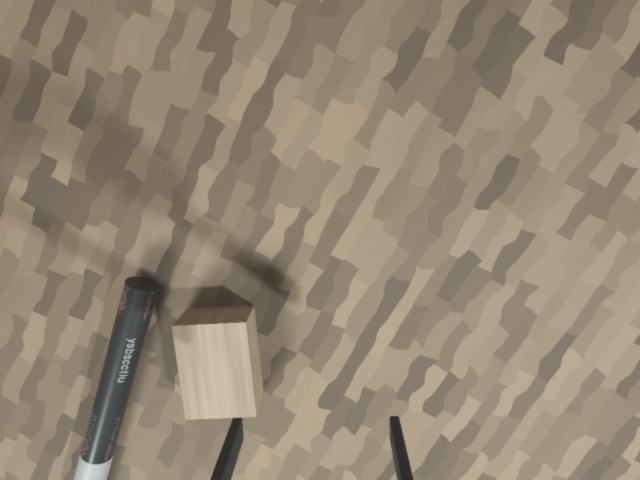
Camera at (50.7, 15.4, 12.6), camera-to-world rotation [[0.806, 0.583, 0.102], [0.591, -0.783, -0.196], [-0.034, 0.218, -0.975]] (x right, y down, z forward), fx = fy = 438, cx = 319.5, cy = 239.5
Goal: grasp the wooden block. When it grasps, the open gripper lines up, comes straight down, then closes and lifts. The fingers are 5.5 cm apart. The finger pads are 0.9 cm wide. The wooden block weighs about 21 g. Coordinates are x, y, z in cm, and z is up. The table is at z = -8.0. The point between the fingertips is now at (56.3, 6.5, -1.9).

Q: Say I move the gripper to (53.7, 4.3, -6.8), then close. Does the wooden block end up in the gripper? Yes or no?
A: No
